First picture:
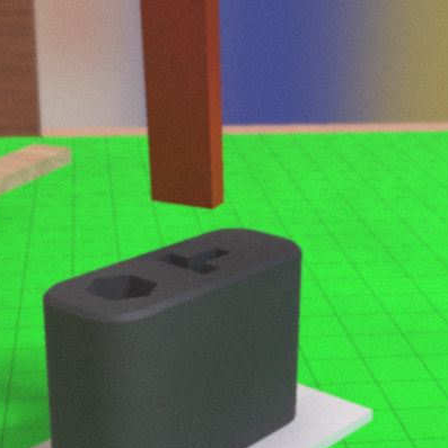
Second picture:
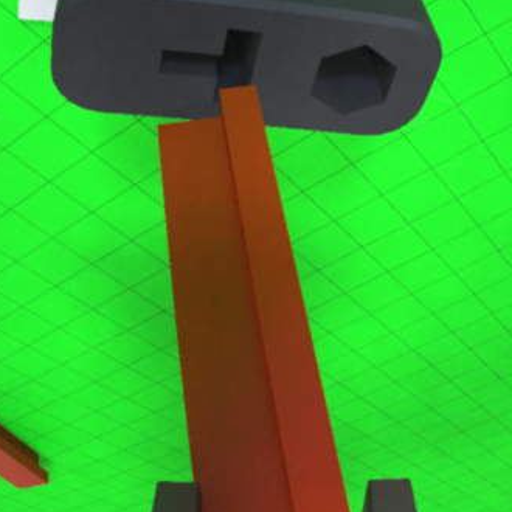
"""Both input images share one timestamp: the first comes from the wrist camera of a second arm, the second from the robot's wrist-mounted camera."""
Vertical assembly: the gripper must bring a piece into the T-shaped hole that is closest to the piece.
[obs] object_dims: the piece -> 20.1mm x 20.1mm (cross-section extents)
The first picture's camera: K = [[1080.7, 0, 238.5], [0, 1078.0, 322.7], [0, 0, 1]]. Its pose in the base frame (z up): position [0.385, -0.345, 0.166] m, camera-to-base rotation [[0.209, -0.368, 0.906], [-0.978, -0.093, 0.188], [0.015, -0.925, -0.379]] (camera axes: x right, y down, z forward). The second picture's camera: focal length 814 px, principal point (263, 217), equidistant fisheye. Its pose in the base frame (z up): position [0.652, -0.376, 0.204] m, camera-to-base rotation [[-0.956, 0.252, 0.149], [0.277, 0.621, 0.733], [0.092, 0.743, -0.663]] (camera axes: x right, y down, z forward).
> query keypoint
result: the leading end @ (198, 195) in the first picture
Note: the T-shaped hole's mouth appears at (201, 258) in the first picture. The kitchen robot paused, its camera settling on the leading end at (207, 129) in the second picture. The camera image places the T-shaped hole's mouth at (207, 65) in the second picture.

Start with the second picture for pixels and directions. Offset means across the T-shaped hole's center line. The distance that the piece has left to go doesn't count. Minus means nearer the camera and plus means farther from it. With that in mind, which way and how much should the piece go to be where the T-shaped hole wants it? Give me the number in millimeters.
-1.7 mm
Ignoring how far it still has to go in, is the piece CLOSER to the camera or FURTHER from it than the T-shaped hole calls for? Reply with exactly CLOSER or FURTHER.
FURTHER
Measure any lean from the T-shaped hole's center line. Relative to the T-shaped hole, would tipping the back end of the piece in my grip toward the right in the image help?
No
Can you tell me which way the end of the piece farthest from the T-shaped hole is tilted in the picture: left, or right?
Right
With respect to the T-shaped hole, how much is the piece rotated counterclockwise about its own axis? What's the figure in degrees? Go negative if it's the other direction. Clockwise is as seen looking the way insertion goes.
12.9
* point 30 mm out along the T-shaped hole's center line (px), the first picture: (202, 159)
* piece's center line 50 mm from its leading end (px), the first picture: (191, 20)
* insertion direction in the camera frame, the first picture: [-0.01, 0.93, 0.38]
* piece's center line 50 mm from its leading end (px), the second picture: (240, 336)
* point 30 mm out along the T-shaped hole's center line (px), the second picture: (214, 160)
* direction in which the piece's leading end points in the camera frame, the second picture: [-0.15, -0.74, 0.65]
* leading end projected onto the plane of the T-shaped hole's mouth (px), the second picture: (204, 71)
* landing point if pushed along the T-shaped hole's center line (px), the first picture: (198, 256)
